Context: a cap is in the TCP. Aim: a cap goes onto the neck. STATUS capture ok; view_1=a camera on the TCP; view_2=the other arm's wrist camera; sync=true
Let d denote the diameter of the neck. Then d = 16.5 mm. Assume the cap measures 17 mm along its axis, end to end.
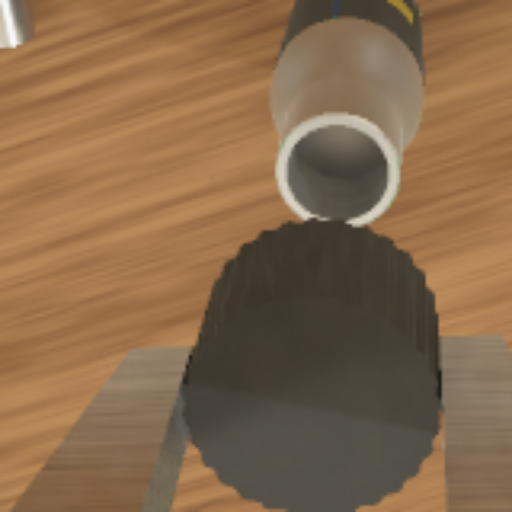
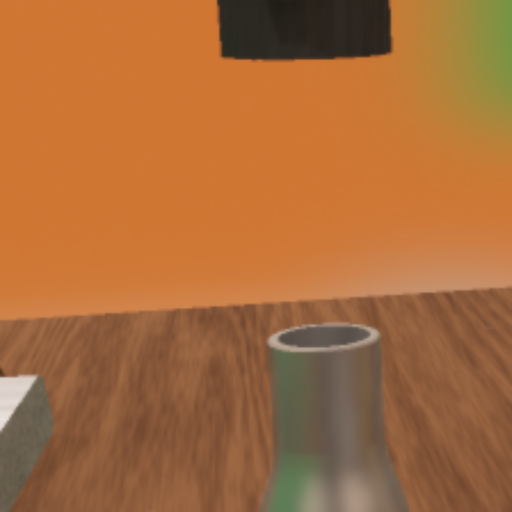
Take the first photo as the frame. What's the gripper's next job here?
It's lined up and straight, so guide it straight on.
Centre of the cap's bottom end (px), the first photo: [323, 323]
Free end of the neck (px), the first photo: [337, 173]
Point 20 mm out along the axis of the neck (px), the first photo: [329, 237]
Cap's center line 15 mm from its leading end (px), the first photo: [314, 399]
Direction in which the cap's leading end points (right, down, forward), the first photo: [-0.01, -0.45, 0.89]
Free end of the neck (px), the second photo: [324, 336]
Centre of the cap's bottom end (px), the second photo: [307, 54]
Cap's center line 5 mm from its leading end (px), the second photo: [305, 18]
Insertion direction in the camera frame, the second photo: [0.02, 0.98, 0.22]
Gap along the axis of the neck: 41 mm
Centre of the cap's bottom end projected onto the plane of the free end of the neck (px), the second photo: [323, 336]
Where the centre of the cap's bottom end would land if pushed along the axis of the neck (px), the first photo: [341, 173]
